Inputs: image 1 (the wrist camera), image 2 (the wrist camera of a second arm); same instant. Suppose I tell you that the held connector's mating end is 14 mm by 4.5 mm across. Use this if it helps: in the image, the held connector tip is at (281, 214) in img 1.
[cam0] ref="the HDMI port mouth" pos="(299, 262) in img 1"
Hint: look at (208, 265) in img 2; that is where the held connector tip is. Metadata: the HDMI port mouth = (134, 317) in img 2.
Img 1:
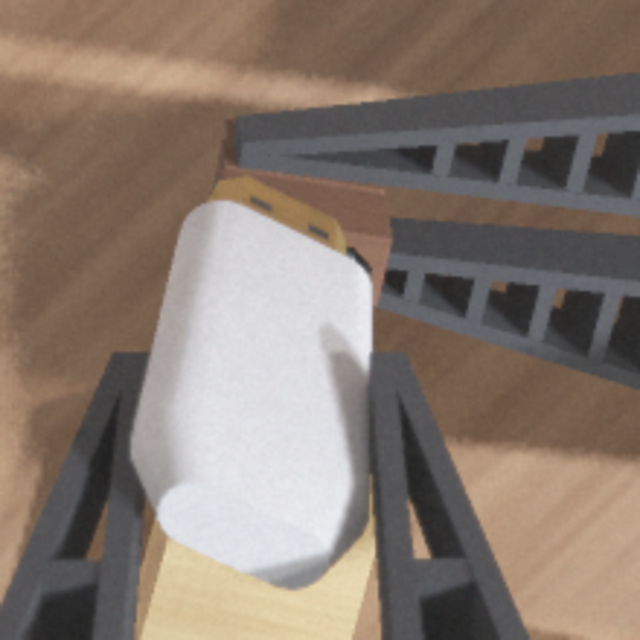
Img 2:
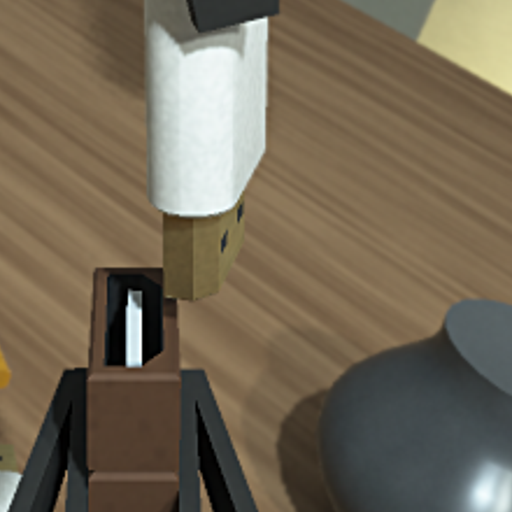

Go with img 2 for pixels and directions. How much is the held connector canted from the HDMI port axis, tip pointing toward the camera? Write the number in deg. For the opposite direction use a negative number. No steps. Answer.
+4
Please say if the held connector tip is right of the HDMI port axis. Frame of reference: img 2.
Yes
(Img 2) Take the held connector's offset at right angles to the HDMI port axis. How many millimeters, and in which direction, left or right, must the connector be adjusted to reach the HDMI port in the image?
6.7 mm, left
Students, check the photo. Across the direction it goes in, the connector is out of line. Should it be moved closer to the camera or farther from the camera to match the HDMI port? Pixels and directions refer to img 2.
Closer
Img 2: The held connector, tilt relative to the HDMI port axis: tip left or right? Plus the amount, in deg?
1° right
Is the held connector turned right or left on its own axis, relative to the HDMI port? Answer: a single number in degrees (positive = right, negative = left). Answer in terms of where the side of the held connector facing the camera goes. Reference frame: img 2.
-17
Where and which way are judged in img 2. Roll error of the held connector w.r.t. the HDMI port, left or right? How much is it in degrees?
17° left
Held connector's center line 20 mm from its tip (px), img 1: (268, 327)
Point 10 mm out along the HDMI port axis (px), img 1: (302, 315)
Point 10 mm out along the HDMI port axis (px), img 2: (135, 221)
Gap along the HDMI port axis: 3.6 mm
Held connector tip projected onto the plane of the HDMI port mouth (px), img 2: (207, 298)
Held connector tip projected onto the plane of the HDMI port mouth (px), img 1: (281, 197)
